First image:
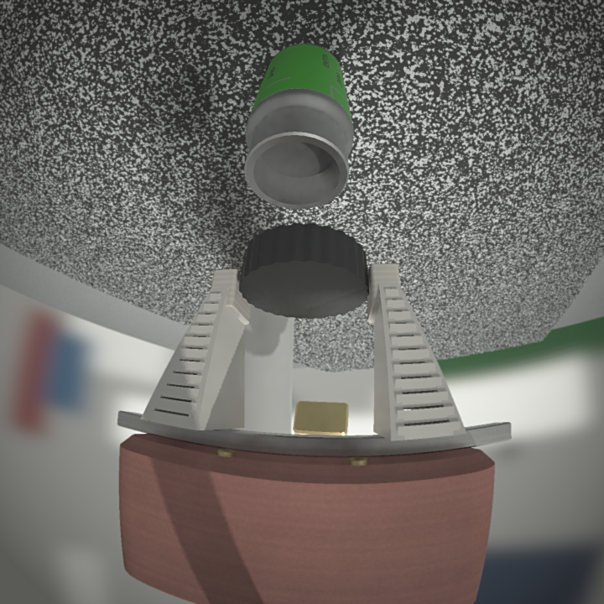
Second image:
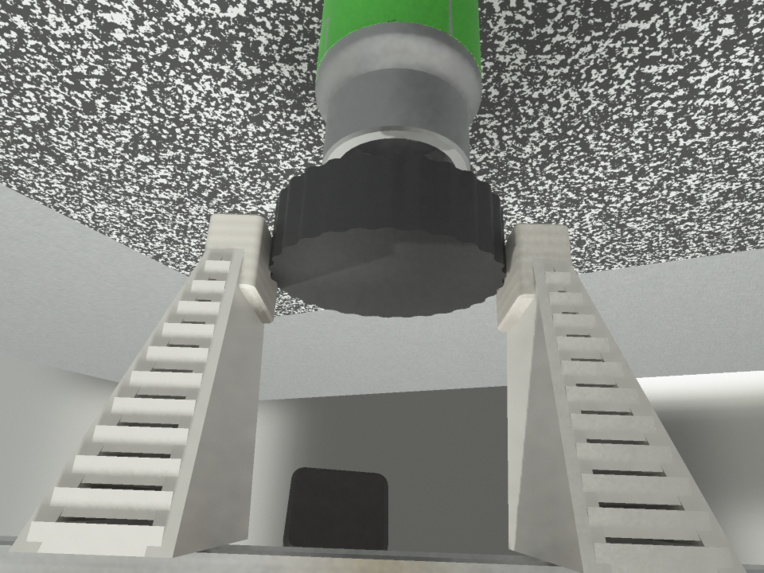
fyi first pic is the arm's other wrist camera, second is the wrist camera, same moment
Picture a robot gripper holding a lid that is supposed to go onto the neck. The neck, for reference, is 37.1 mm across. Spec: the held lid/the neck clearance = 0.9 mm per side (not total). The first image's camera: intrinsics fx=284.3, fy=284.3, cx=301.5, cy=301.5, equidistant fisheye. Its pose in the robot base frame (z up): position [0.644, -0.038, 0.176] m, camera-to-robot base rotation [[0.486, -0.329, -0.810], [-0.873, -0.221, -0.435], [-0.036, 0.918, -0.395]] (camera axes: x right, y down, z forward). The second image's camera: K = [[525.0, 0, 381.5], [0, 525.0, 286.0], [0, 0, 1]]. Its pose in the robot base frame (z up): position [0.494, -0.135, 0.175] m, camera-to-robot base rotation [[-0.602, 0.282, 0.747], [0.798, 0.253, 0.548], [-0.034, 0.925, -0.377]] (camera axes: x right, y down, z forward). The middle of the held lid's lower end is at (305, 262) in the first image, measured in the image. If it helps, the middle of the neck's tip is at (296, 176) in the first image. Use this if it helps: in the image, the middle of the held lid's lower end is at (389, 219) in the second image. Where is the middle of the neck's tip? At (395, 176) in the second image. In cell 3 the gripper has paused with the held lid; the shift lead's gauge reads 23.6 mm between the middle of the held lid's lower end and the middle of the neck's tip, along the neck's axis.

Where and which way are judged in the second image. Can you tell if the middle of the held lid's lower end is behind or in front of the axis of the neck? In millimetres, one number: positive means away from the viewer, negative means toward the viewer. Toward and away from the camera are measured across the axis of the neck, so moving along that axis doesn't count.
-20.2
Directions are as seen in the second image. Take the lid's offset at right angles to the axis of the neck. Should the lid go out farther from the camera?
Yes
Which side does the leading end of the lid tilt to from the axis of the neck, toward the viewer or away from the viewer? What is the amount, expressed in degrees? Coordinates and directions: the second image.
toward, 1°
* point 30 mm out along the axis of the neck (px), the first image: (291, 245)
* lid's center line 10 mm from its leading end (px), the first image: (304, 286)
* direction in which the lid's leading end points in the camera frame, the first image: [0.04, -0.91, 0.41]
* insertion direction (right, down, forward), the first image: [0.04, -0.92, 0.39]
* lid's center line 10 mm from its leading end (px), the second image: (387, 265)
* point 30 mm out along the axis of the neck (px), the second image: (392, 287)
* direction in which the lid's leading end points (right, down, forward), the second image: [0.03, -0.93, 0.36]
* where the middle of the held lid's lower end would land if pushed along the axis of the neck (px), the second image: (392, 123)
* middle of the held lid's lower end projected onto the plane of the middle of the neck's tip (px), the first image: (307, 212)
